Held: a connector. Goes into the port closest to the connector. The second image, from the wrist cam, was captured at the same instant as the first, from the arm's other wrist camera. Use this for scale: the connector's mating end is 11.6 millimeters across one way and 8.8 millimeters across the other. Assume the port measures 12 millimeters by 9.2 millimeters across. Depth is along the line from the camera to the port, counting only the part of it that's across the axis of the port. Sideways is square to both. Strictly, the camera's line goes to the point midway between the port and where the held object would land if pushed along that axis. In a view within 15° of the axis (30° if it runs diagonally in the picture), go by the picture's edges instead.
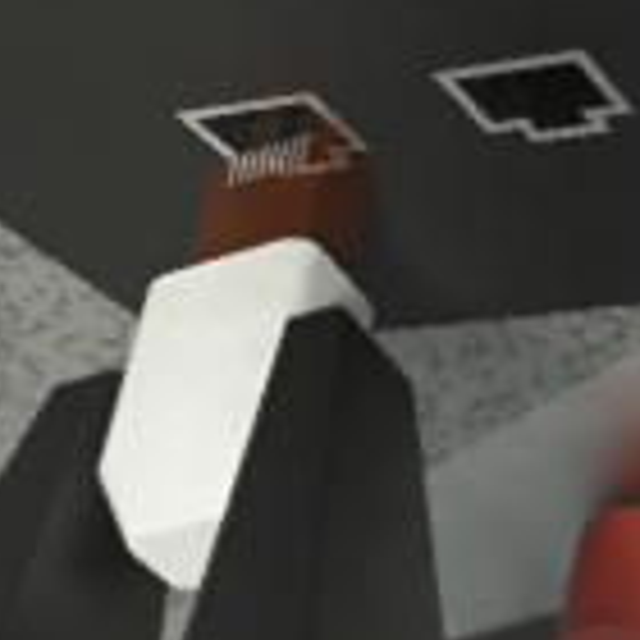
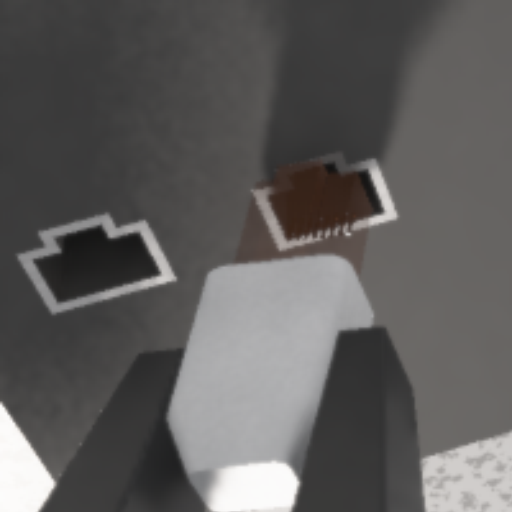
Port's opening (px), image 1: (273, 131)
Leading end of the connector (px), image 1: (292, 165)
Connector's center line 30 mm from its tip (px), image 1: (231, 446)
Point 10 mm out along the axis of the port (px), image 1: (241, 229)
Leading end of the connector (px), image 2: (315, 194)
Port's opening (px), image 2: (327, 204)
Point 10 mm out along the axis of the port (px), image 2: (328, 256)
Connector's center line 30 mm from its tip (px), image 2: (266, 407)
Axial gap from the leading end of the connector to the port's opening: 2 mm
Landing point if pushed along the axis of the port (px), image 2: (315, 185)
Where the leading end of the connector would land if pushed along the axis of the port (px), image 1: (298, 148)

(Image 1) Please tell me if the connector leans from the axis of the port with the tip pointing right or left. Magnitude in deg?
Left, 4°

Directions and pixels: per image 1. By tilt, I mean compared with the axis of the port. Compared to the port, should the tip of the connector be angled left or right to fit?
Right.

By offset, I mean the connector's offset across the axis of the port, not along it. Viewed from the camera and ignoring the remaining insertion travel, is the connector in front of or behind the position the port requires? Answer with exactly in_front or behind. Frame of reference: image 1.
behind

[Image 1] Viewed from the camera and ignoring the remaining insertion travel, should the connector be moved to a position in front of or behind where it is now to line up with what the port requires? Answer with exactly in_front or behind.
in_front

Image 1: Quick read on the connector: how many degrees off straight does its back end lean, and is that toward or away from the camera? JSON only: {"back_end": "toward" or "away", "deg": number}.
{"back_end": "toward", "deg": 14}

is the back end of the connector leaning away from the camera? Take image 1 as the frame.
no

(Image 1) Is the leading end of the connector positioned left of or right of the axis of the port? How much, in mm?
Right, 2 mm

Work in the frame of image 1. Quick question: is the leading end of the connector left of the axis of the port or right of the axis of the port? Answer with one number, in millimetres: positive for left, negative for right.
-2
